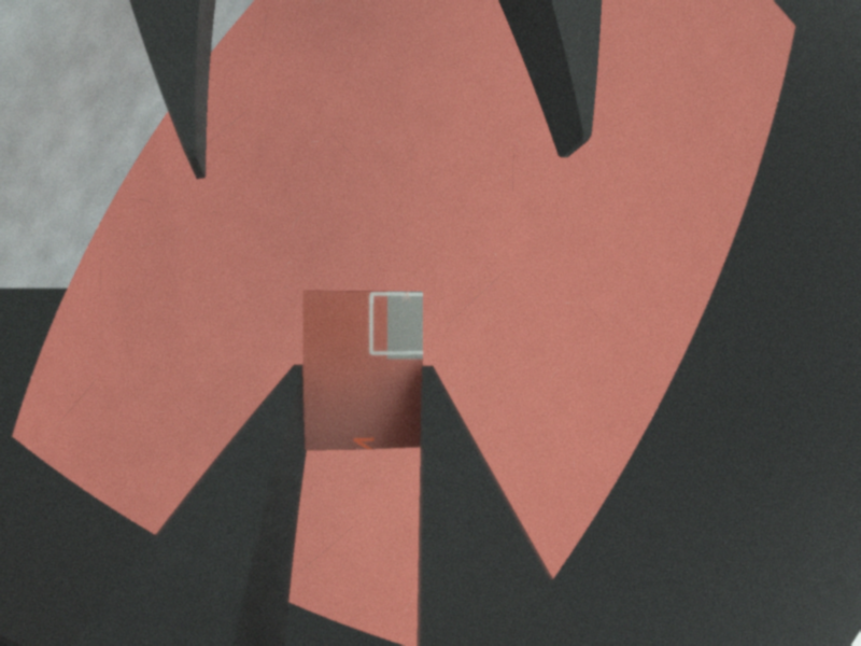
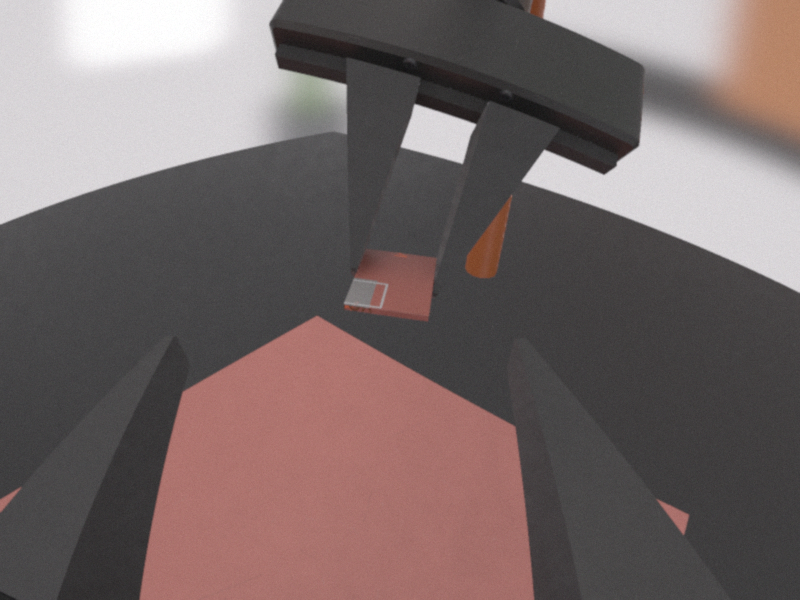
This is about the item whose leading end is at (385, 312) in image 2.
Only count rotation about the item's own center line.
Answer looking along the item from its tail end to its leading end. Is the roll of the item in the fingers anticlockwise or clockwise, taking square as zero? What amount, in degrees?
clockwise, 11.6 degrees

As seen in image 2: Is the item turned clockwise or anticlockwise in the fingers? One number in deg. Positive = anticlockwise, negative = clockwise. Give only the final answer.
11.6

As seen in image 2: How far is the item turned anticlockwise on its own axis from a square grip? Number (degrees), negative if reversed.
11.6

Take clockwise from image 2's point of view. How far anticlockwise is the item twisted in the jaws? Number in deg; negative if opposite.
11.6
